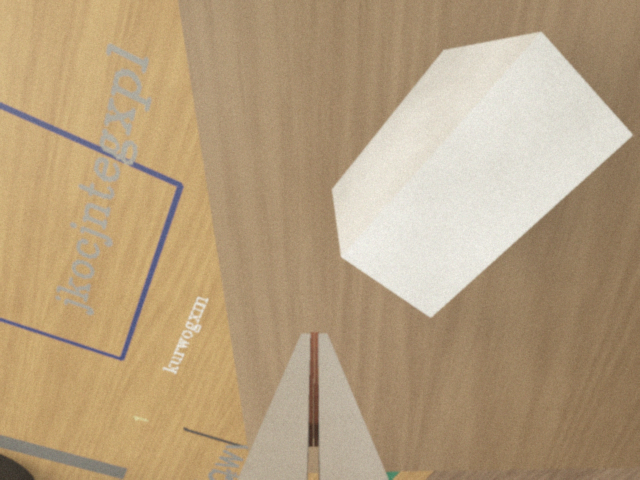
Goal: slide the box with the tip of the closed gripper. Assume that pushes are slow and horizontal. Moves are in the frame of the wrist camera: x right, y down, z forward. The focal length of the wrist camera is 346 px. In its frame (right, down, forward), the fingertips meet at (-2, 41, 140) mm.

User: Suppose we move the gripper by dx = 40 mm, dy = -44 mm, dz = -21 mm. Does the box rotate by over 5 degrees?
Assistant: No
